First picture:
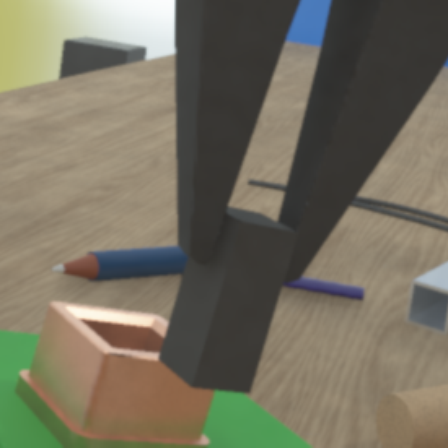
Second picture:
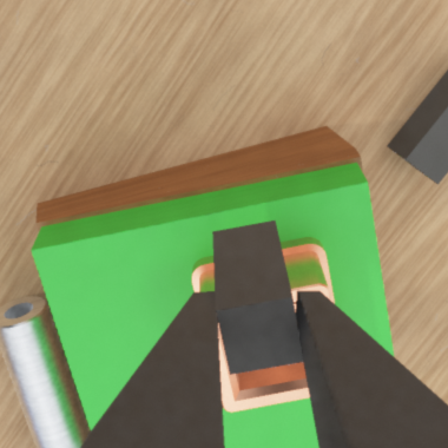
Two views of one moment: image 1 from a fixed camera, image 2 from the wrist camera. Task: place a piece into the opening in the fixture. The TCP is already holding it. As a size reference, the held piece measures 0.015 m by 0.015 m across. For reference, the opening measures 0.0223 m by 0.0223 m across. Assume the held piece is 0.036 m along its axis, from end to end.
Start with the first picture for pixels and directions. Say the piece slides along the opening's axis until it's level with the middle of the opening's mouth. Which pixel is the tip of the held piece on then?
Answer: [201, 383]
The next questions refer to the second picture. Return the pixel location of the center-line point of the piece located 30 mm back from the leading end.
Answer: [258, 320]
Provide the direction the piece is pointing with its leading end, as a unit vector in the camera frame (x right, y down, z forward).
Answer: [-0.02, -0.35, 0.93]
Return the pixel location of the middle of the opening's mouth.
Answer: [274, 350]
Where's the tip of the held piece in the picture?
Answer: [249, 253]
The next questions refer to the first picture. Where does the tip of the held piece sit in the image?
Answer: [203, 376]
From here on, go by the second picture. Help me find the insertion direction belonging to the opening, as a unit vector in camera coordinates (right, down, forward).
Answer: [-0.02, -0.35, 0.93]
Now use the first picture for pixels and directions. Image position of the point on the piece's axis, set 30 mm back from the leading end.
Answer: [243, 242]
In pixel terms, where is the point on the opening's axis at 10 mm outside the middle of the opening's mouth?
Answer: [147, 291]
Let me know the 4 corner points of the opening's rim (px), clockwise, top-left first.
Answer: [74, 309], [152, 320], [197, 355], [115, 345]
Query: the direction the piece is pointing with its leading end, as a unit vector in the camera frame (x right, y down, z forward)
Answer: [-0.28, 0.96, 0.02]
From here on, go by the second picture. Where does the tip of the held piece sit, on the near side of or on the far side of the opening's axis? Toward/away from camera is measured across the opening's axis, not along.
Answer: near side
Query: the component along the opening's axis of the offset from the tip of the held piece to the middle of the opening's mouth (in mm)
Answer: 1.5 mm
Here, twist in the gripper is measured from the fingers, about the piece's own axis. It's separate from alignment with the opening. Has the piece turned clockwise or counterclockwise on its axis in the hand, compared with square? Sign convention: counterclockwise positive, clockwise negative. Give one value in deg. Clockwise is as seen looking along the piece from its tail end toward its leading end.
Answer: 11.0
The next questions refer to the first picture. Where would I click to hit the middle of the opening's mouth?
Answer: [135, 332]
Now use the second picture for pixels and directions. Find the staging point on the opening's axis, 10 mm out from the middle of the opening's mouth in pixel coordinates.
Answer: [278, 374]
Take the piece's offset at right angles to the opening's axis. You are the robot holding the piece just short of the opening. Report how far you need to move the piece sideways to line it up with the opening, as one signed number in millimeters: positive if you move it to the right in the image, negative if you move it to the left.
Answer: +2.5 mm
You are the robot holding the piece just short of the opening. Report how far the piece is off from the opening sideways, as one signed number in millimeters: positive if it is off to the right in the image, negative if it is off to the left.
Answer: -2.5 mm
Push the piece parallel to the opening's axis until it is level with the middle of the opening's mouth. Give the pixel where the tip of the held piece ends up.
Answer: [248, 250]
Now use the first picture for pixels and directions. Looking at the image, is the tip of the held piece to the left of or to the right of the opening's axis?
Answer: right
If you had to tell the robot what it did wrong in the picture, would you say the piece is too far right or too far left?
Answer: I'd say it's too far right.
